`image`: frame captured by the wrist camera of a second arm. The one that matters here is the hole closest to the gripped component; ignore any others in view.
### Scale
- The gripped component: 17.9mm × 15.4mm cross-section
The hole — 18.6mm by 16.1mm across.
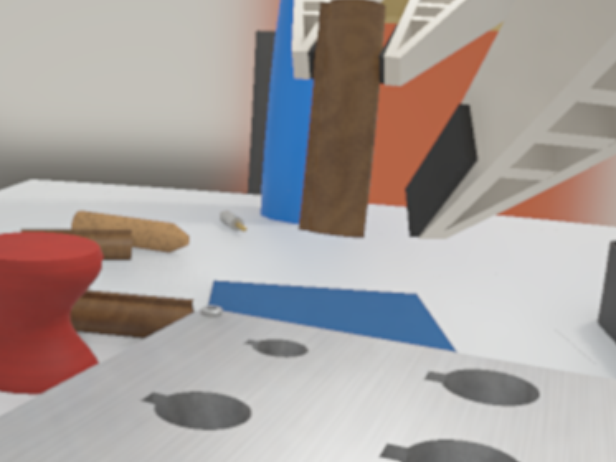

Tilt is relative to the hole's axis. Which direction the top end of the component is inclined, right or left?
It is inclined to the right.

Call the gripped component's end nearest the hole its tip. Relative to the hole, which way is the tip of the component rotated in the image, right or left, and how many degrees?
Left, 2 degrees

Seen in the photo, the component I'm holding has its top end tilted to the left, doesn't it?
No

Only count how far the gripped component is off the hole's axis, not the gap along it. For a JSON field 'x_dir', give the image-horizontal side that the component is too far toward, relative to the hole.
right

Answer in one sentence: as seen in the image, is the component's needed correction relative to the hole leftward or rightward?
Its needed correction is leftward.

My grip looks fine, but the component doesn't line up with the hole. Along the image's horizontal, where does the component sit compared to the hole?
To the right of it.

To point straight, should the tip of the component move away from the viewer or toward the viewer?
away

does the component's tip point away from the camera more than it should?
no

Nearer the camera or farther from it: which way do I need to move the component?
Farther from it.

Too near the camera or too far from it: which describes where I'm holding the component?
Too near the camera.

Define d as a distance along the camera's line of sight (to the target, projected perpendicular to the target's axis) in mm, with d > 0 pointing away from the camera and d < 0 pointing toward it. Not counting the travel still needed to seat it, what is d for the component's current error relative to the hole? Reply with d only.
-3.7
